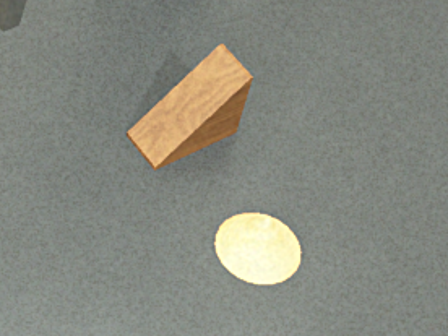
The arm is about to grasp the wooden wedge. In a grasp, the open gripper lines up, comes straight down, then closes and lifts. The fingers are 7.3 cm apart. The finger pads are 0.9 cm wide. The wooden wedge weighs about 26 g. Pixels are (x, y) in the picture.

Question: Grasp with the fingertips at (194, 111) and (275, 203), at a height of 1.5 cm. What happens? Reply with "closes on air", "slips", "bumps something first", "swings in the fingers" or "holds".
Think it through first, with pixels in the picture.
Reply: Way in: a finger hits the wooden wedge at (206, 84).
Answer: bumps something first
